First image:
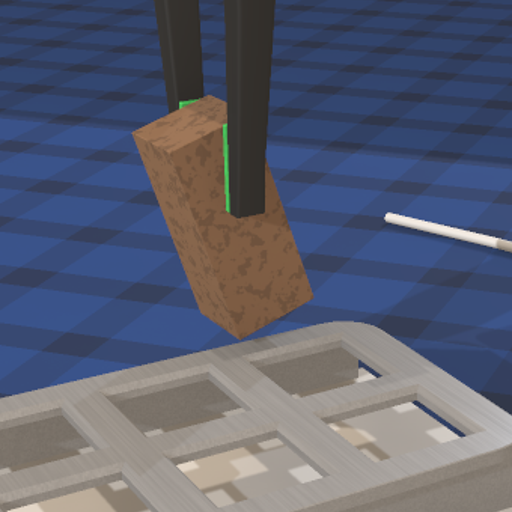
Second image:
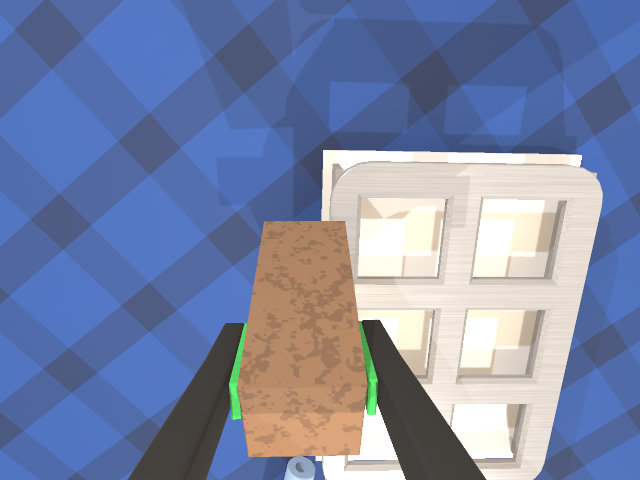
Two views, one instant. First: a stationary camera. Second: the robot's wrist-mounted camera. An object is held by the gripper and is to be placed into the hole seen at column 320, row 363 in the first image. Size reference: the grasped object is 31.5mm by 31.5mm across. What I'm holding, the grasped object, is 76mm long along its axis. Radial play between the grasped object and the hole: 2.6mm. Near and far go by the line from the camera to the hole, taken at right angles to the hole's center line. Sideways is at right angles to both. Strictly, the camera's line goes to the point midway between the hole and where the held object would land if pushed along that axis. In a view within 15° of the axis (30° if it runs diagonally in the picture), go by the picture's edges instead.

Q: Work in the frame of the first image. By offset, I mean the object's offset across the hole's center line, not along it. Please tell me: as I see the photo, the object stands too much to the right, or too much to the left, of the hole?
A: Too much to the left

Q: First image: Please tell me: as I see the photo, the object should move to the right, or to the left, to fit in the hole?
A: To the right

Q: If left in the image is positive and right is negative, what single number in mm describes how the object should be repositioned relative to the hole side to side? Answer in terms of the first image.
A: -21.6 mm

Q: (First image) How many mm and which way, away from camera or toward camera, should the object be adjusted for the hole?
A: 36.1 mm toward the camera.

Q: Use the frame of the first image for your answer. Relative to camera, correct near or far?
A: Near

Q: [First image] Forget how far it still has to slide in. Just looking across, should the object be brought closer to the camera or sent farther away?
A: closer

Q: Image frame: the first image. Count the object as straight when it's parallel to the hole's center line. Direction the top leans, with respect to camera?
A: Toward the camera.

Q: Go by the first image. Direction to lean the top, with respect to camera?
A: Away from the camera.

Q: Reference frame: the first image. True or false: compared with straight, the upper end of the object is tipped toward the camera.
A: True

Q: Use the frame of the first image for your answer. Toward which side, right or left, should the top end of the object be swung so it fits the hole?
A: right

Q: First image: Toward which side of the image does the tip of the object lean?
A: Right
